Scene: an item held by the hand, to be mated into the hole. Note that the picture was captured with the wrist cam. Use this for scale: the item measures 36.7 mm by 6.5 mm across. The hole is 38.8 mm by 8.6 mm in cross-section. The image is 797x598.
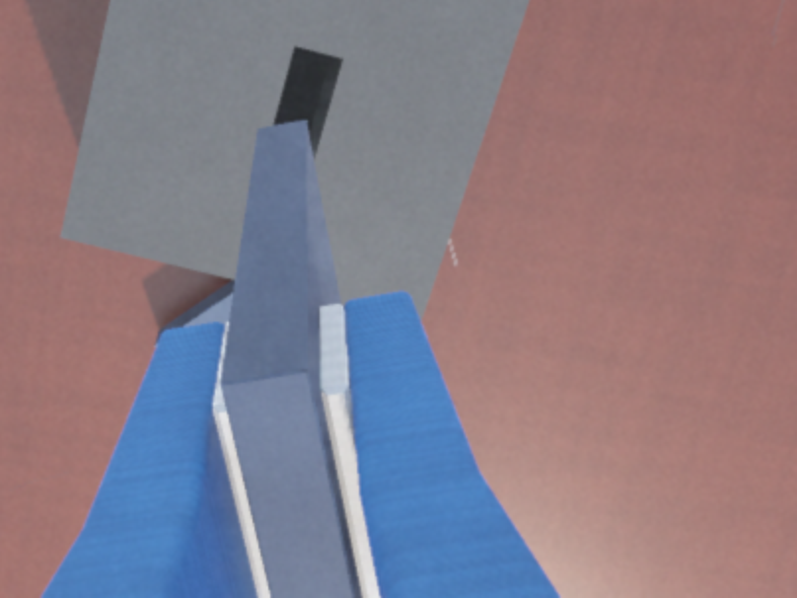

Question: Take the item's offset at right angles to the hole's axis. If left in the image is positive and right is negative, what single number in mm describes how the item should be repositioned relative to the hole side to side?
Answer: +2.9 mm
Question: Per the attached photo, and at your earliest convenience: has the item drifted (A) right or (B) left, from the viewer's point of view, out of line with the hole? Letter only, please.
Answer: A
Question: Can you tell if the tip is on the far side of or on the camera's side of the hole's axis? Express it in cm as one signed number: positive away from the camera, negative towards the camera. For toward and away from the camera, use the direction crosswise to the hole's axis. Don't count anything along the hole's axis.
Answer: 0.01
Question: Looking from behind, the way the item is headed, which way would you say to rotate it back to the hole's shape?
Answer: Clockwise.
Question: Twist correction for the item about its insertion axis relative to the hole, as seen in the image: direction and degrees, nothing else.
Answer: clockwise 25°
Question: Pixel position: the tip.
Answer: (306, 249)
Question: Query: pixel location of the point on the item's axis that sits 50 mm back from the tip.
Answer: (308, 481)
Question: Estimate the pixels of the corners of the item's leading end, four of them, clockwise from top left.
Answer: (257, 127), (306, 119), (352, 362), (307, 369)
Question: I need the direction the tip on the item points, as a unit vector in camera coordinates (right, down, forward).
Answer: [0.00, -0.29, 0.96]
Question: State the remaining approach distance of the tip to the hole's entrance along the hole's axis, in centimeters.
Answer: 3.83 cm
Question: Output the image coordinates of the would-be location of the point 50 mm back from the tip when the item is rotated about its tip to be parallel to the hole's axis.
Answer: (308, 481)
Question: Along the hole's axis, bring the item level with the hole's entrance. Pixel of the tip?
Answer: (306, 158)
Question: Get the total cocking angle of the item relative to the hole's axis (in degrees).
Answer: 0 degrees
